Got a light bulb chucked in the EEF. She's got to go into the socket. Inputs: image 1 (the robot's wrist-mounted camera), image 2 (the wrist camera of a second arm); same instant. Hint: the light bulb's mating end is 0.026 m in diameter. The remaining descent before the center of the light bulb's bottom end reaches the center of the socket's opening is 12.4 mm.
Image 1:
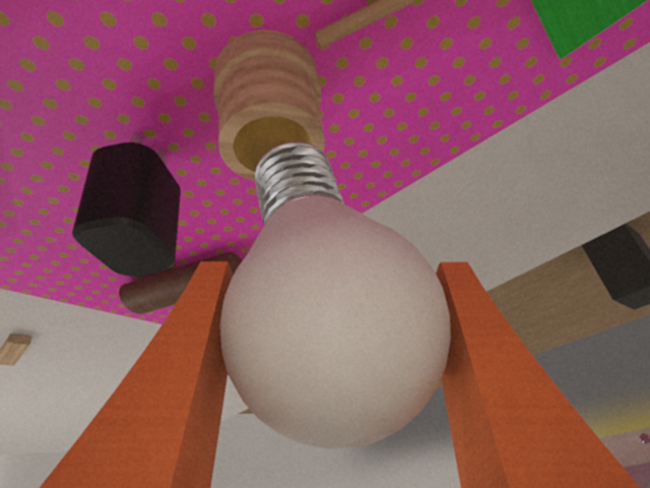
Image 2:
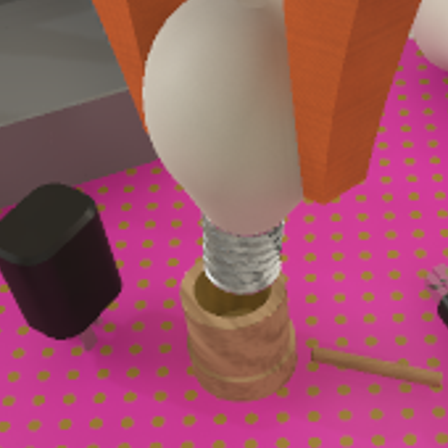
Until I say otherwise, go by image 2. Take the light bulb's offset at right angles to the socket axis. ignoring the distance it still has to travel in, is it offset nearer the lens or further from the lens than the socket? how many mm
nearer the lens, 4.1 mm
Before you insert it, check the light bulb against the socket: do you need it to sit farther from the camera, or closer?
Farther
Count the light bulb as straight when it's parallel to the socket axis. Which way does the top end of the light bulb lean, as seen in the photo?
Right
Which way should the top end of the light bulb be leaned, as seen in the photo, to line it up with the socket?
Left
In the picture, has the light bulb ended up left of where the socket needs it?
No
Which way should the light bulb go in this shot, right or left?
It should go left.
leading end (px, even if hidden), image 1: (292, 171)
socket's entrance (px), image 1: (272, 147)
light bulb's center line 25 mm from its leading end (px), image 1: (307, 225)
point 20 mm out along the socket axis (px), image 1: (276, 190)
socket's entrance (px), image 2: (232, 287)
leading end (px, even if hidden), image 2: (241, 267)
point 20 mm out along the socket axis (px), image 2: (225, 243)
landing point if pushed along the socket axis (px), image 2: (245, 294)
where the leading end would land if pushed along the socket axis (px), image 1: (288, 145)
